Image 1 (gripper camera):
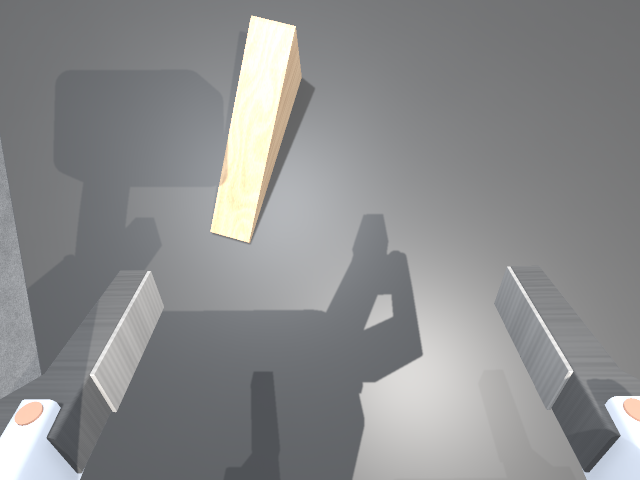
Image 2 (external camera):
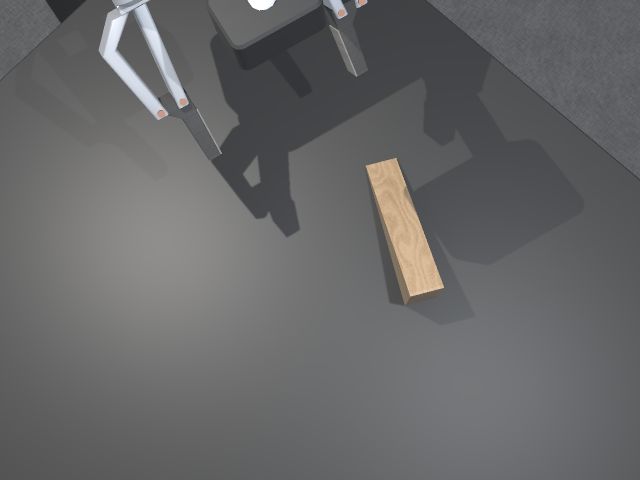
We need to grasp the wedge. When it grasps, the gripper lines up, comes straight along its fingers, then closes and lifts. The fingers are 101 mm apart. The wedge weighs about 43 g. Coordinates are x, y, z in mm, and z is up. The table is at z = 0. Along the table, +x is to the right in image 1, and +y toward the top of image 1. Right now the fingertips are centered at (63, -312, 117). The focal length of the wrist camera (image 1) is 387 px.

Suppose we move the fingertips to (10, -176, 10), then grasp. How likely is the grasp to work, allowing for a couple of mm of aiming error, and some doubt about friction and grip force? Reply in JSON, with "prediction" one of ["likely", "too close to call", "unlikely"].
{"prediction": "likely"}

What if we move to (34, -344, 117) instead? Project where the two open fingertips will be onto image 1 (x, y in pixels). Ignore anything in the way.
(52, 399) and (405, 397)

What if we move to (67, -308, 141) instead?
(135, 266) and (561, 261)
